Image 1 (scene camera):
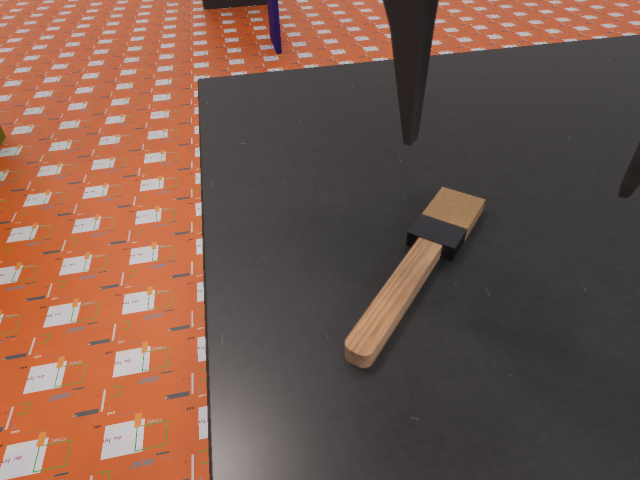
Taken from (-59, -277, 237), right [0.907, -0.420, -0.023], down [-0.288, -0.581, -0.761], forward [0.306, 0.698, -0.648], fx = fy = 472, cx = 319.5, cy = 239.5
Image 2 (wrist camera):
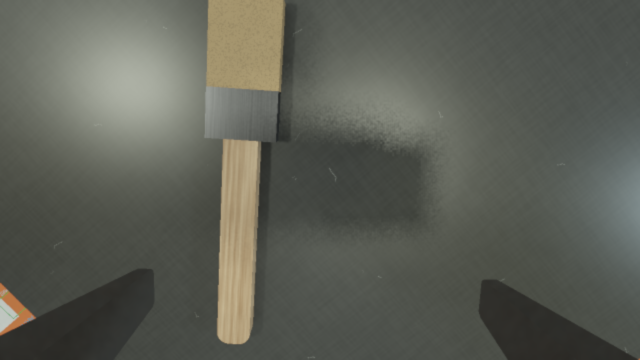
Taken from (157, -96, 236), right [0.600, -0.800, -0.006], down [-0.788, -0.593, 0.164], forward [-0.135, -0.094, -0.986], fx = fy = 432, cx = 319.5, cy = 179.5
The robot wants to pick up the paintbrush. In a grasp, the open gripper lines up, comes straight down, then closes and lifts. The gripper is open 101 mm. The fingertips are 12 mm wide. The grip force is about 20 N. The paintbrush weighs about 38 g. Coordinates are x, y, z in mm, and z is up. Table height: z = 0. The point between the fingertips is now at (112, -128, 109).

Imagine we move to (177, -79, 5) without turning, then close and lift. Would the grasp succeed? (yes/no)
no

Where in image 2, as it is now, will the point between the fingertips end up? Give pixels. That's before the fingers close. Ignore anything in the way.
(319, 57)
